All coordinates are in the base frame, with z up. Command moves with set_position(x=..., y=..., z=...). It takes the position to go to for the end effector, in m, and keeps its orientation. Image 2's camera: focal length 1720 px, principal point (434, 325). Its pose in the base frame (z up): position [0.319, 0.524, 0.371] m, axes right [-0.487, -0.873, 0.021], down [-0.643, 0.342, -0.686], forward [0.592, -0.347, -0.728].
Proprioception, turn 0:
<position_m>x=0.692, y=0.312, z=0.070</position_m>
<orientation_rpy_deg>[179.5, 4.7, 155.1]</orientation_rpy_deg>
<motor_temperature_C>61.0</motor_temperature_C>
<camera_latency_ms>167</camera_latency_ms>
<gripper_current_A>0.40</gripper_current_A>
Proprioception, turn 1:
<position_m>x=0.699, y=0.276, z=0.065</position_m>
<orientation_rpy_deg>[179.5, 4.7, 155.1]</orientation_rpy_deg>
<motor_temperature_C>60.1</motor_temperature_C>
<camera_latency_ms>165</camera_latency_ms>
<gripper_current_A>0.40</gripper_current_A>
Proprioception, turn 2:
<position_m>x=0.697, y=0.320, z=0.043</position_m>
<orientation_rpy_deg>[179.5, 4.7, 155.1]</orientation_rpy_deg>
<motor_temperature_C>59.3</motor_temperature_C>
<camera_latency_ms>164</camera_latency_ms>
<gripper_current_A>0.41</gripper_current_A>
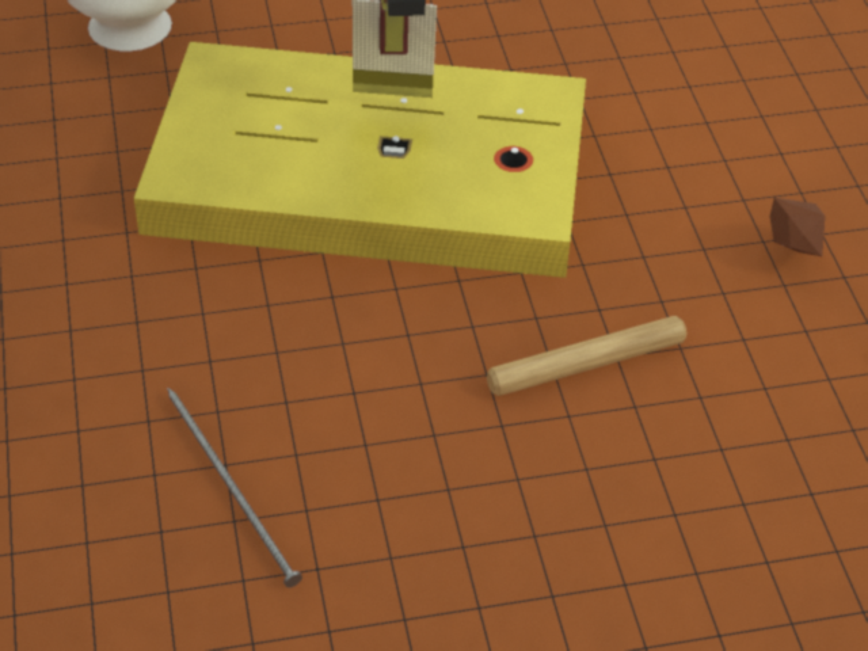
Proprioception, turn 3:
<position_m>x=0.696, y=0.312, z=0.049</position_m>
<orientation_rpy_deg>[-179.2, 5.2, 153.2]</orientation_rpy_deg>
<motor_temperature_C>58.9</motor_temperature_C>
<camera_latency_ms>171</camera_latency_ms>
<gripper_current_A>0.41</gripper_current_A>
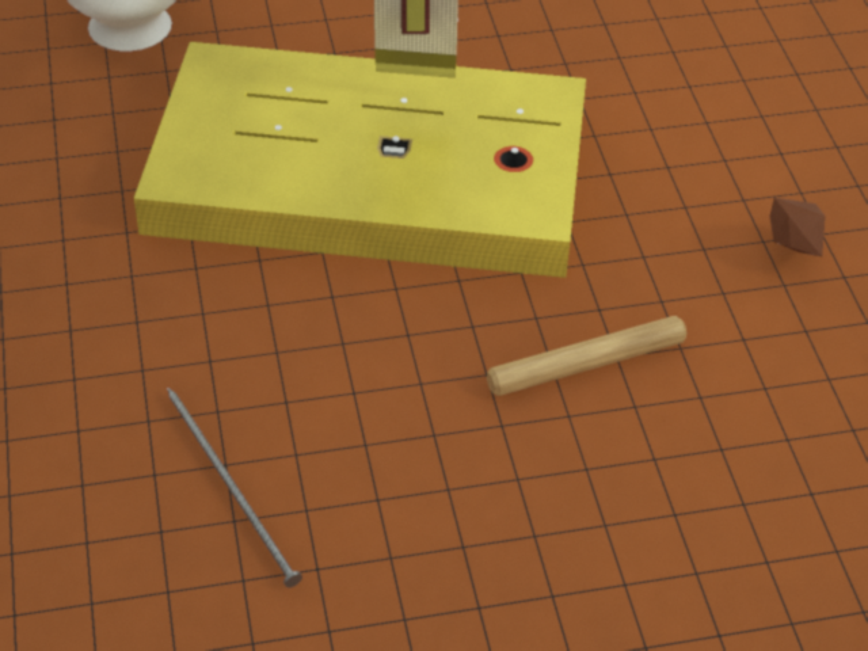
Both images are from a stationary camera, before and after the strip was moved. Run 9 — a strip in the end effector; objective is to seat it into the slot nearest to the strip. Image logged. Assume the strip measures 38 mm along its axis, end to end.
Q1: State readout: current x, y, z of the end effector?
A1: x=0.696, y=0.312, z=0.049
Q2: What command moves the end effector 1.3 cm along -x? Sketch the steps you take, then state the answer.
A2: Now at x=0.696, y=0.312, z=0.049
Move by x=-0.013, y=0.000, z=0.000
x: 0.696 - 0.013 = 0.683
y: 0.312 + 0.000 = 0.312
z: 0.049 + 0.000 = 0.049
=> set_position(x=0.683, y=0.312, z=0.049)
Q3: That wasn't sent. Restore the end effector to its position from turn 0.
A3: set_position(x=0.692, y=0.312, z=0.070)
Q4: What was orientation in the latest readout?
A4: [-179.2, 5.2, 153.2]
